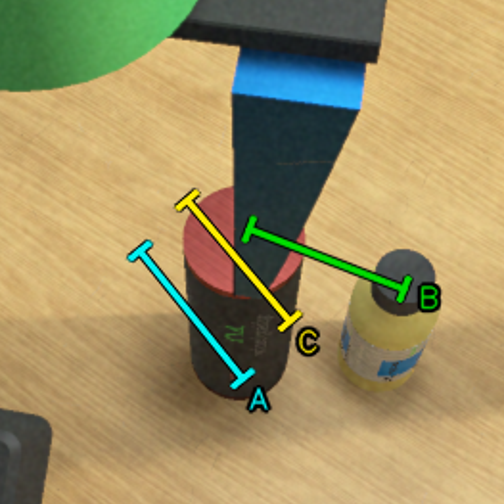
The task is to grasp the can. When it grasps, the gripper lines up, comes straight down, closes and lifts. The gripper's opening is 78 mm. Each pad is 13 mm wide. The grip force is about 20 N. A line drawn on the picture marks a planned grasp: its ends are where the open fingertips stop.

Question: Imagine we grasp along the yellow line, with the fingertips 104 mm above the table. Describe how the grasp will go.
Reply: It's held firmly, and lifts cleanly.
